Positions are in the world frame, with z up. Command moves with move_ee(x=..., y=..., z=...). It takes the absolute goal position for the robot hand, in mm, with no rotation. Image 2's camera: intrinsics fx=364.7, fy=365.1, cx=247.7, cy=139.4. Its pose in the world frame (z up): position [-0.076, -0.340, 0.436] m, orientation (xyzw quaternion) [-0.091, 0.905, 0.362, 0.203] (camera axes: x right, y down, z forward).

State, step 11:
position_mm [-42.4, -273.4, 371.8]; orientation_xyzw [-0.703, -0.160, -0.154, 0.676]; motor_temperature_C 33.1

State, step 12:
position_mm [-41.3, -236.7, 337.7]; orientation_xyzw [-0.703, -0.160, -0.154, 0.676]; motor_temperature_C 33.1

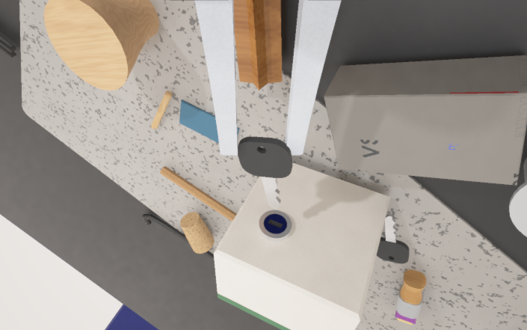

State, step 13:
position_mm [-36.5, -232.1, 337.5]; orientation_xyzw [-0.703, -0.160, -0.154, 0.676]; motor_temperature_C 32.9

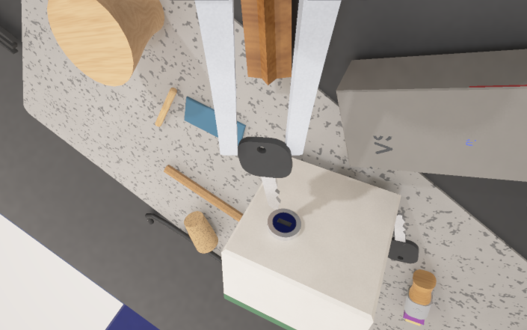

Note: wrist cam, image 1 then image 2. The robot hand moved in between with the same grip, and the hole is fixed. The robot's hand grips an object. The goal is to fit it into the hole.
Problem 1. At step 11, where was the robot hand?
[-42.4, -273.4, 371.8]
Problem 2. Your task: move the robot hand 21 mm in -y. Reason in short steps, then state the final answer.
Now at [-36.5, -232.1, 337.5]
Move by [0.0, -21.0, 0.0]
x: -36.5 + 0.0 = -36.5
y: -232.1 - 21.0 = -253.1
z: 337.5 + 0.0 = 337.5
=> move_ee(x=-36.5, y=-253.1, z=337.5)
